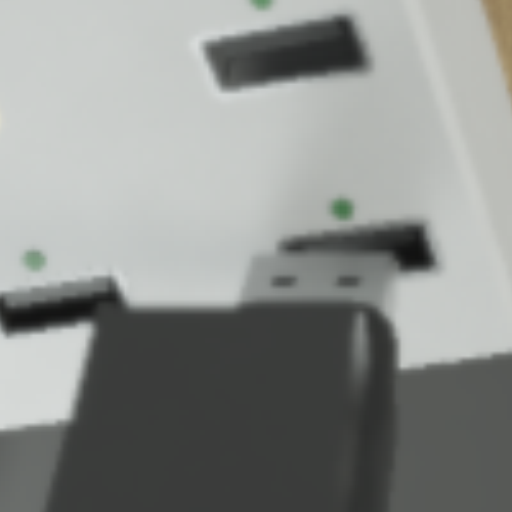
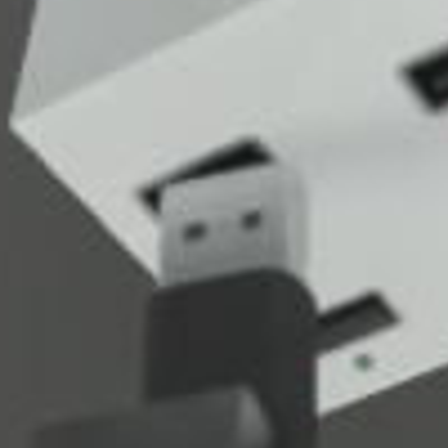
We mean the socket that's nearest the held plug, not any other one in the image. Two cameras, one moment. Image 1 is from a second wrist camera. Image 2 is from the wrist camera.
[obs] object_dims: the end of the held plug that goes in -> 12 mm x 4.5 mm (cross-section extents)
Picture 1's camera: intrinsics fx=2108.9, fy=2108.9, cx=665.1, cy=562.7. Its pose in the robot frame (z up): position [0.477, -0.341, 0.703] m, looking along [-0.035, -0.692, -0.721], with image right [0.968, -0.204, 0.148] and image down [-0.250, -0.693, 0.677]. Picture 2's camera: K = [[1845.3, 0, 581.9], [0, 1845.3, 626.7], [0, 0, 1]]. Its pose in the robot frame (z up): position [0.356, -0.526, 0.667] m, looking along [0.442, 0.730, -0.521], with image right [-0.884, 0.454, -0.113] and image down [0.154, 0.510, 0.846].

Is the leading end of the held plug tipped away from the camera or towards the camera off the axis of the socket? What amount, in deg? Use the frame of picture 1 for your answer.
11 degrees away
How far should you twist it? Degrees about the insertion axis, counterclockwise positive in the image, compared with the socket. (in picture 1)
+12
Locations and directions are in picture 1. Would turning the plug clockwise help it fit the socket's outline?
No.
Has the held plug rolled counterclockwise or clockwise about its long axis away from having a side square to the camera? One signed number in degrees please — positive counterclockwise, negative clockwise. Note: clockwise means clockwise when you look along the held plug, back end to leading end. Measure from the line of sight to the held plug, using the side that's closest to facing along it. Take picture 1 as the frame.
+17
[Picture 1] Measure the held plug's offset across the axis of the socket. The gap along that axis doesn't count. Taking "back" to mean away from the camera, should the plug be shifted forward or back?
forward
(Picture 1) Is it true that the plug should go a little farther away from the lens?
No
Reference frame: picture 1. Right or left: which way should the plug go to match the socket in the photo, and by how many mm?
Right, 3 mm
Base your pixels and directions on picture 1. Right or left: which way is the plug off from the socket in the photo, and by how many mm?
Left, 3 mm
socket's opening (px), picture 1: [361, 257]
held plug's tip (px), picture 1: [325, 275]
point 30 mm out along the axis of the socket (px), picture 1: [314, 499]
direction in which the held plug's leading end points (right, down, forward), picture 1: [-0.02, -0.56, 0.83]
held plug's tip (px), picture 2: [236, 187]
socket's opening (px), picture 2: [210, 186]
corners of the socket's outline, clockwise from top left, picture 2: [137, 193], [252, 140], [283, 178], [170, 229]
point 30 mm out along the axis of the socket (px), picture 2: [179, 438]
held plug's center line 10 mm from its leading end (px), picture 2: [233, 282]
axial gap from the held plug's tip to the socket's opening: 2 mm
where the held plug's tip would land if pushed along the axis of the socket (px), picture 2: [237, 173]
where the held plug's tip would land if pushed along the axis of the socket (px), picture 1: [328, 262]
